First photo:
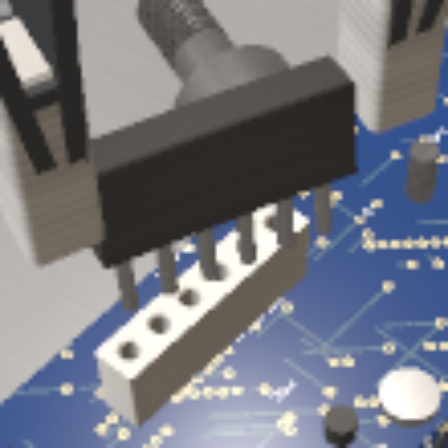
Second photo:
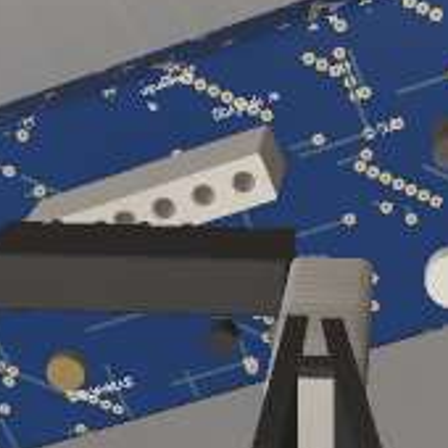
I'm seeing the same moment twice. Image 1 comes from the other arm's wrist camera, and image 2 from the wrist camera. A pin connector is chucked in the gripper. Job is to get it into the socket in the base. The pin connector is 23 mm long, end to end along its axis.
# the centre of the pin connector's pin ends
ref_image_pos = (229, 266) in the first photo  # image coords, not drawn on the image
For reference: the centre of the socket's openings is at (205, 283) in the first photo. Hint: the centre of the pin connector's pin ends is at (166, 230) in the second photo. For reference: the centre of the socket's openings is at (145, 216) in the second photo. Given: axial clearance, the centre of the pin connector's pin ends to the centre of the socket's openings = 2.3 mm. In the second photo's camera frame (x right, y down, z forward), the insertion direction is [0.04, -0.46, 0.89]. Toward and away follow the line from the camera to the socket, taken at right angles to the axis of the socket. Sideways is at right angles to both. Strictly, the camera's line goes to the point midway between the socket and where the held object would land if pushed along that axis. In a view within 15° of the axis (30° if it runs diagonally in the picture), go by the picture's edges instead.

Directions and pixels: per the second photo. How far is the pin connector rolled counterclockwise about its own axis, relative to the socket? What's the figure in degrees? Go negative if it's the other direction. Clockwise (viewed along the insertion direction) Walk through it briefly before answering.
Across its leading end, its midline runs from (51, 227) to (281, 232)
Matched to the socket, that would run from (61, 266) to (273, 192)
So it's rolled about 21° clockwise
=> -21

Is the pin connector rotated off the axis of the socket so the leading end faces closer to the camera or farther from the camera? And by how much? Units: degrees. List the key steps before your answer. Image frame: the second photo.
Leading end at (166, 230)
20 mm back along its center line: (136, 277)
If it were straight, that would be at (133, 303)
The difference has a component of 24.7 px closer to the camera
At about 8.58 px/mm, that's 24.7 / 8.58 = 2.9 mm
Its tail end leans asin(2.9 / 20) = 8° that way, so its leading end points farther from the camera
=> 8 degrees farther

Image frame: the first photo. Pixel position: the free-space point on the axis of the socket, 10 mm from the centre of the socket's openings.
(201, 230)

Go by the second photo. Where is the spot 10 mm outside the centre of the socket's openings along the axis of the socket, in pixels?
(128, 249)

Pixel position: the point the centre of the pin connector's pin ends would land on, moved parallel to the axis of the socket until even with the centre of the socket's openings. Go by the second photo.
(169, 222)

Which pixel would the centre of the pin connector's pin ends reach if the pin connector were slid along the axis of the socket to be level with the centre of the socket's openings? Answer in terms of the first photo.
(229, 278)

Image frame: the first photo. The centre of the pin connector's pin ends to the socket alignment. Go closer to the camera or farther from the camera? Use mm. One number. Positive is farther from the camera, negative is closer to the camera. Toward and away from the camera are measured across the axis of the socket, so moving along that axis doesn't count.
-0.5

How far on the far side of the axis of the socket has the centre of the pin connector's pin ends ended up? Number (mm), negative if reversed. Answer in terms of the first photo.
0.5

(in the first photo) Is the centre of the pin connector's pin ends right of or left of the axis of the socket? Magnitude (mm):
2.9 mm right

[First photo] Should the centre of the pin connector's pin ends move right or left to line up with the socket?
Left
